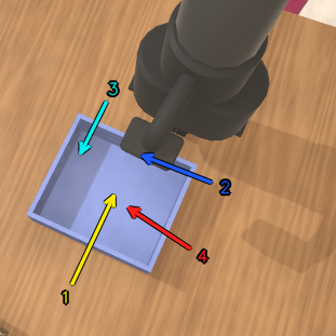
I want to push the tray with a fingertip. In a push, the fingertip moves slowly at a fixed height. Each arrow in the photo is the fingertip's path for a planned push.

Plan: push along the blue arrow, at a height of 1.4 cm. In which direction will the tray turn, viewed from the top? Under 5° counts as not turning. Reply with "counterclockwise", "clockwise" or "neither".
counterclockwise
